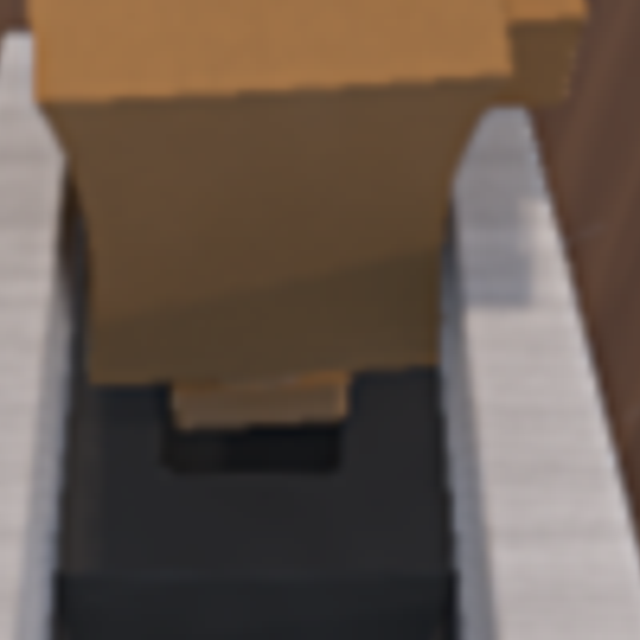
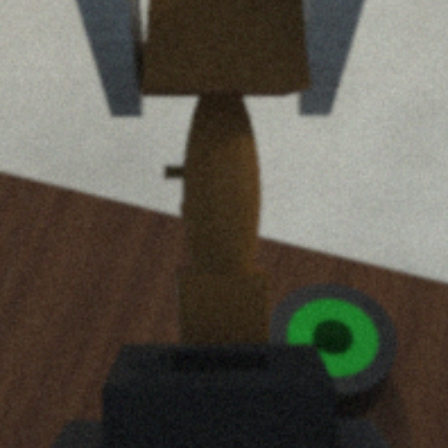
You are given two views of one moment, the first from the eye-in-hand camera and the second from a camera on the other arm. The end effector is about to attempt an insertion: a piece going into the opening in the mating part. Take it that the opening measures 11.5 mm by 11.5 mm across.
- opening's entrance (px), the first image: (250, 389)
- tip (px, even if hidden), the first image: (255, 347)
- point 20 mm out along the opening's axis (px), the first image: (249, 292)
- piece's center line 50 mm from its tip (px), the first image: (254, 31)
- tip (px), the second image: (221, 336)
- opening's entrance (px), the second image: (218, 361)
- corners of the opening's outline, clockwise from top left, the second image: (173, 352), (264, 352), (268, 371), (169, 371)
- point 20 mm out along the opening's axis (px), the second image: (217, 196)
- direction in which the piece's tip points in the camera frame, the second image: [0.01, 1.00, 0.08]
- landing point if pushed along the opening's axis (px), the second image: (221, 358)
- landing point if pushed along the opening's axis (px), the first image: (255, 359)

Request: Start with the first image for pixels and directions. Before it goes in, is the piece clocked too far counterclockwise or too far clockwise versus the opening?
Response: counterclockwise

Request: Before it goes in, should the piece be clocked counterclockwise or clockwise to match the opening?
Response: clockwise

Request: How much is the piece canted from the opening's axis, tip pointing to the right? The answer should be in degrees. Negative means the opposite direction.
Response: 0

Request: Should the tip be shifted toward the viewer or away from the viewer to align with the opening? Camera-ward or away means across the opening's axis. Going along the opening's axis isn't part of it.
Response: toward

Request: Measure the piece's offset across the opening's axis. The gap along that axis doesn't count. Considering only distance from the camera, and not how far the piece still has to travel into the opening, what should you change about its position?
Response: Move it closer to the camera

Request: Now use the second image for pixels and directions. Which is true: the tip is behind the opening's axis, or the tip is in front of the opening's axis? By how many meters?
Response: behind, 0.0021 m

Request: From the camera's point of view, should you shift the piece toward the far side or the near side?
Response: The near side
